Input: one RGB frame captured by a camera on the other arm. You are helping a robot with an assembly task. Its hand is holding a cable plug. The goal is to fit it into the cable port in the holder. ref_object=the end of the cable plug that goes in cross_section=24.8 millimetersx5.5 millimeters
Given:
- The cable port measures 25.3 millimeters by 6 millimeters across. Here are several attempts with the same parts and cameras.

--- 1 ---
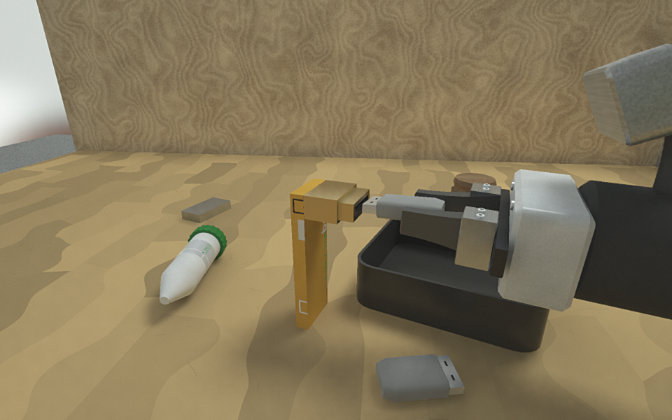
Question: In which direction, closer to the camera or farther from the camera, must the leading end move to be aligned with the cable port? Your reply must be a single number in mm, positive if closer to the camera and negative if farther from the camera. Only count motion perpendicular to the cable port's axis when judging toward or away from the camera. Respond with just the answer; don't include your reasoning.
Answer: +2.3
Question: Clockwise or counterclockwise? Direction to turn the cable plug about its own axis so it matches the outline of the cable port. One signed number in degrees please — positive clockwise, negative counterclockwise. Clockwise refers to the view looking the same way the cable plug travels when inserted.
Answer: -7
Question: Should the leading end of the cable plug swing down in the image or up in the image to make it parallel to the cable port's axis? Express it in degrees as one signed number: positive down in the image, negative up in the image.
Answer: -3
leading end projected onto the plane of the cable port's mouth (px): (363, 203)
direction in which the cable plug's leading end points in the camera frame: [-0.94, -0.09, 0.34]
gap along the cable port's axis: 2.9 mm

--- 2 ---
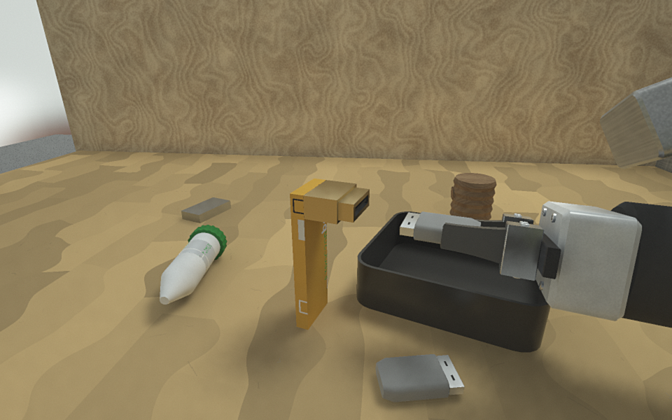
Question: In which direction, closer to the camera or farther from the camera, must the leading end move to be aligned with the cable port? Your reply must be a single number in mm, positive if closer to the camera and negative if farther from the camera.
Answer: +17.5
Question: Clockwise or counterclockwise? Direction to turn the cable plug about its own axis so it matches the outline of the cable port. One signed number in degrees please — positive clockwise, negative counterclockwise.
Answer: +1
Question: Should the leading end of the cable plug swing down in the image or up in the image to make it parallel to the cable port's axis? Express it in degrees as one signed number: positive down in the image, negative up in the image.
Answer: 0
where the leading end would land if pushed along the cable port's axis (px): (367, 217)
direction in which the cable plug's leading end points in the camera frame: [-0.93, -0.13, 0.35]
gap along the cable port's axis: 25.0 mm

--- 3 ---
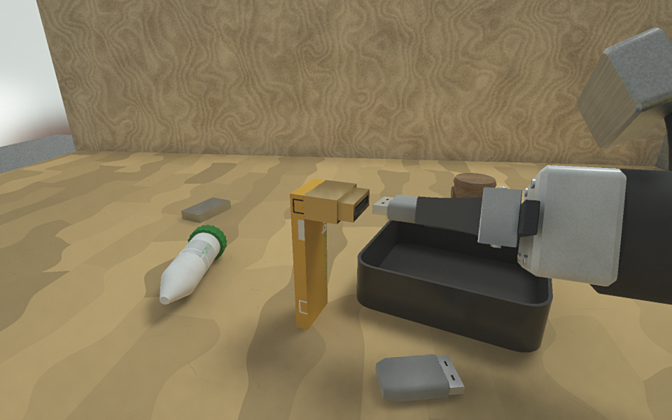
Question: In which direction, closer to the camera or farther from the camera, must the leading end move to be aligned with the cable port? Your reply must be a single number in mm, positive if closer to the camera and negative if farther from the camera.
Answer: -4.7
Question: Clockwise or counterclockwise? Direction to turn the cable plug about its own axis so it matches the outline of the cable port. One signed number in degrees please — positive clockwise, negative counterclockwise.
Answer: -7
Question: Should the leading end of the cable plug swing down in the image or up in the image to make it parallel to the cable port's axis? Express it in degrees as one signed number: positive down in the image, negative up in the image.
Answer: -1
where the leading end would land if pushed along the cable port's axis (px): (360, 202)
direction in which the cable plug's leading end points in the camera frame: [-0.93, -0.13, 0.35]
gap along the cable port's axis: 11.8 mm

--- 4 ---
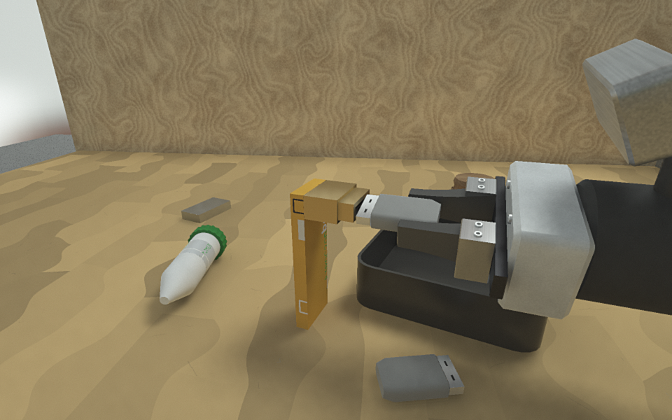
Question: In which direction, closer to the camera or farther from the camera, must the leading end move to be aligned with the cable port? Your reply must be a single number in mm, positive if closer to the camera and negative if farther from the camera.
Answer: -4.8
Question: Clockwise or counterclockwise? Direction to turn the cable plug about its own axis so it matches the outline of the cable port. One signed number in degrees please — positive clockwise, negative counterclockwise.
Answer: +13
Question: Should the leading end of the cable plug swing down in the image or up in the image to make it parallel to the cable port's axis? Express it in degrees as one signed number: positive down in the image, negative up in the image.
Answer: -1
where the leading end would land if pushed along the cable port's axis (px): (359, 208)
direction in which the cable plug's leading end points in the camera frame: [-0.94, -0.12, 0.32]
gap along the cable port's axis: 1.6 mm

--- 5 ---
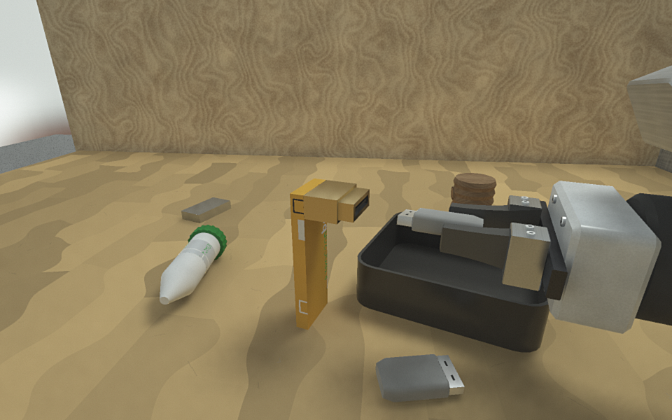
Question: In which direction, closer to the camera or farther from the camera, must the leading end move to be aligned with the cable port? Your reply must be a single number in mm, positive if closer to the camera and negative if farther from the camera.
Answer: +1.1
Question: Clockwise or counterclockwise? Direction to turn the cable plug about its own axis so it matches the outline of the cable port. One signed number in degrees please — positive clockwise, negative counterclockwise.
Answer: -12
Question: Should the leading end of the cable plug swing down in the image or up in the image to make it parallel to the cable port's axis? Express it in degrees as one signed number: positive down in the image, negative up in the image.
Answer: 0
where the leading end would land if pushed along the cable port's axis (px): (361, 210)
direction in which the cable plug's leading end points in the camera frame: [-0.93, -0.15, 0.35]
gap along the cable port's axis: 25.9 mm

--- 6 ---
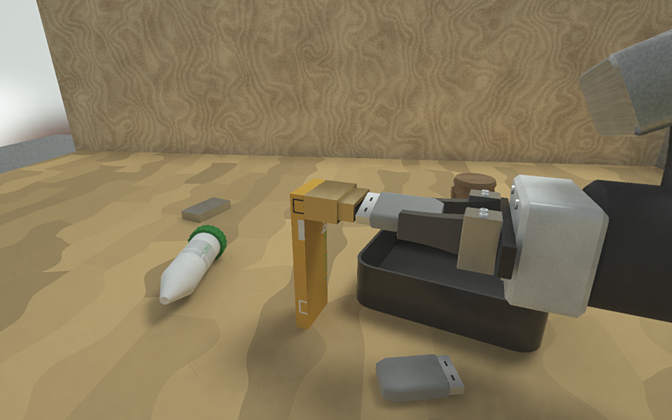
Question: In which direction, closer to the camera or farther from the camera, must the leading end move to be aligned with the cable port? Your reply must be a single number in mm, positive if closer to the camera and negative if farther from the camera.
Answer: -11.2
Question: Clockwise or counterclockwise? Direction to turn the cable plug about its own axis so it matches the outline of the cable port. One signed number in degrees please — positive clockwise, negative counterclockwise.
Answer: +15
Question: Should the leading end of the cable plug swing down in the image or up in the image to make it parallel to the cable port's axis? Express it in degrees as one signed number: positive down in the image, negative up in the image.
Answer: 0
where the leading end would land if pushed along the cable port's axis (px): (356, 206)
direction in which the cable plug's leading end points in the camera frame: [-0.93, -0.14, 0.35]
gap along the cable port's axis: 3.7 mm

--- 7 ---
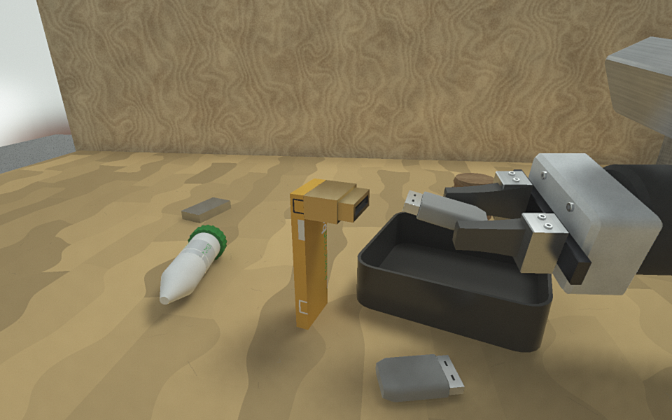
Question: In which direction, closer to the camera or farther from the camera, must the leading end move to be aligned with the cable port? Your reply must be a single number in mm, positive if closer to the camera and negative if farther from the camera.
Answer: -3.0
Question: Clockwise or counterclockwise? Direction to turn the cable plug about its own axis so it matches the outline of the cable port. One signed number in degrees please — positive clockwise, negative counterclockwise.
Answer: -2
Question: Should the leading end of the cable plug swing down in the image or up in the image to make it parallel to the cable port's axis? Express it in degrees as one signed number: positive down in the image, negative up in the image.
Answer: +9
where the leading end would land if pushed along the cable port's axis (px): (362, 194)
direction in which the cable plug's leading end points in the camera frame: [-0.94, -0.30, 0.18]
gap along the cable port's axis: 27.8 mm

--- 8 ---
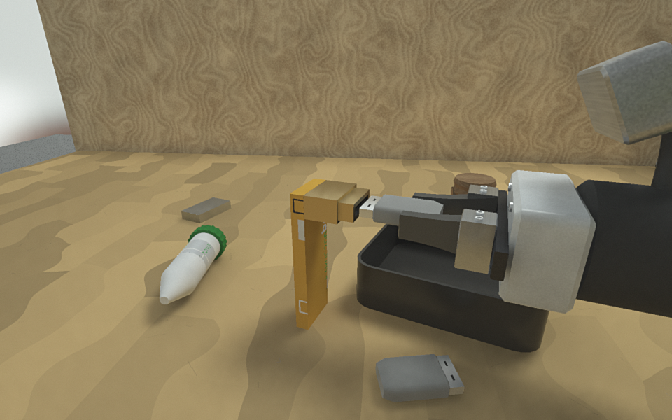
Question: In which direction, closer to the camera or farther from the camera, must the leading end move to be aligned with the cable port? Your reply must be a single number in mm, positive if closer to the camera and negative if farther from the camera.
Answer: 0.0
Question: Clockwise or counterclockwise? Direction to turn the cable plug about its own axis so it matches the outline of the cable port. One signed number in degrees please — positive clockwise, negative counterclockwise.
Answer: 0
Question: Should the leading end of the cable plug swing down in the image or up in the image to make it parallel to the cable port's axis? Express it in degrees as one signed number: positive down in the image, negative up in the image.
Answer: 0
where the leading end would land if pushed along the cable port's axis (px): (361, 205)
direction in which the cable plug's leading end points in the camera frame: [-0.92, -0.14, 0.36]
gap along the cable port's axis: 2.3 mm
